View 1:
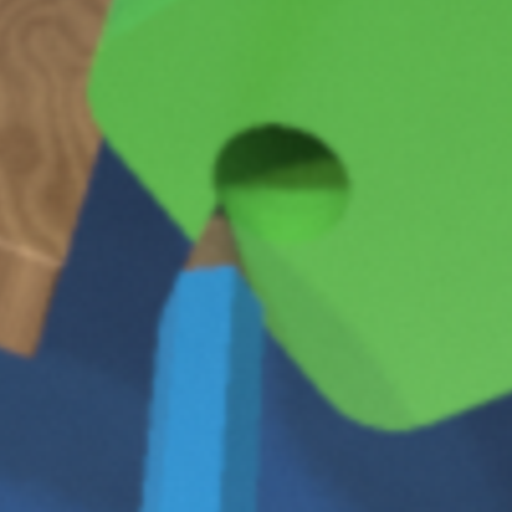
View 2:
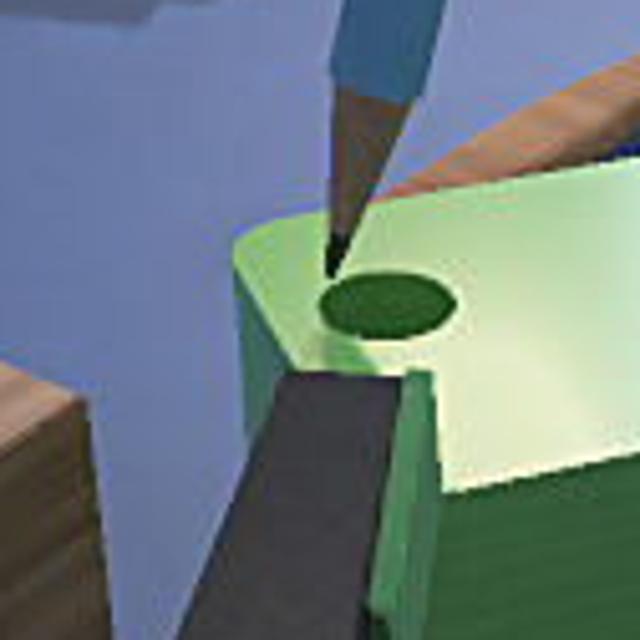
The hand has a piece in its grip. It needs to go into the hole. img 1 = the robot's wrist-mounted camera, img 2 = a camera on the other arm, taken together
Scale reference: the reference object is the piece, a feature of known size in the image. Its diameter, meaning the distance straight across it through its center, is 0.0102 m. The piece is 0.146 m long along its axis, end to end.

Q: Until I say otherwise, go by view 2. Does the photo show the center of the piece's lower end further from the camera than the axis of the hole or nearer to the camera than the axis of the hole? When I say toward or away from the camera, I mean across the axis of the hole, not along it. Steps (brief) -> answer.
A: View 2: leading end at (330, 277), hole at (387, 305)
View 1: leading end at (219, 206), hole at (281, 185)
Let g be the gap along the axis, d the offset away from view 2's camera, and s the offset to the right in view 2
s ≈ -5.9 mm
In view 2 it looks 3.0 mm out along the axis: 0.86 g + 0.51 d + 0.01 s = 3.0
In view 1 it looks 3.5 mm out along the axis: 0.68 g - 0.62 d - 0.39 s = 3.5
Solving: g = 2.9 mm, d = 1.2 mm
Answer: further

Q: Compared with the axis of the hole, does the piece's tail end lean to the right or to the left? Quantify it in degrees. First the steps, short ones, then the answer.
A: Leading end at (330, 277)
20 mm back along its center line: (372, 96)
If it were straight, that would be at (322, 106)
The difference has a component of 50.5 px to the right
At about 9.85 px/mm, that's 50.5 / 9.85 = 5.1 mm
Its tail end leans asin(5.1 / 20) = 15° that way, so its leading end points to the left
Answer: 15 degrees right

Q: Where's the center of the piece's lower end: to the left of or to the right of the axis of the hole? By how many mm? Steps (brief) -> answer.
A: Leading end at (330, 277), hole at (387, 305)
Gap along the axis ≈ 2.9 mm
Pushed straight in, it lands at (331, 301)
Its miss has a component of 55.6 px to the left
Scale that way ≈ 9.47 px/mm
Offset = 55.6 / 9.47 = 5.9 mm
Answer: 5.9 mm left

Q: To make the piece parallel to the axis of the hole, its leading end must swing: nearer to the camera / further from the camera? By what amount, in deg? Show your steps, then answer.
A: If it were straight, the piece would be seen about 60° from end-on
It's seen about 73° from end-on
Its tail end leans 73 - 60 = 13° further from the camera, so its leading end points nearer to the camera
Answer: 13 degrees further
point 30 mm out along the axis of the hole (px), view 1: (221, 412)
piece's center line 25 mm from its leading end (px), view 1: (210, 333)
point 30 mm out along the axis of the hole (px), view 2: (378, 45)
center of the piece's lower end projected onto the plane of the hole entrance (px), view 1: (225, 186)

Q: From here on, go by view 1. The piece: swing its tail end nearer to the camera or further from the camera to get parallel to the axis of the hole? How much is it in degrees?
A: 18 degrees further
